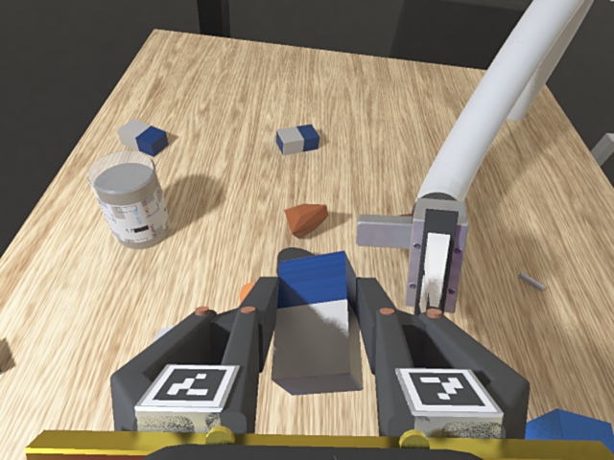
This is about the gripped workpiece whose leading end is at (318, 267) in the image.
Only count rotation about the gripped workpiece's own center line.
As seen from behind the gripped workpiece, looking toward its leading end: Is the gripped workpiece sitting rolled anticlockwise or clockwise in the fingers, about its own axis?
anticlockwise
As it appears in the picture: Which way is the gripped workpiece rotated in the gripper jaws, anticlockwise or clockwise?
anticlockwise
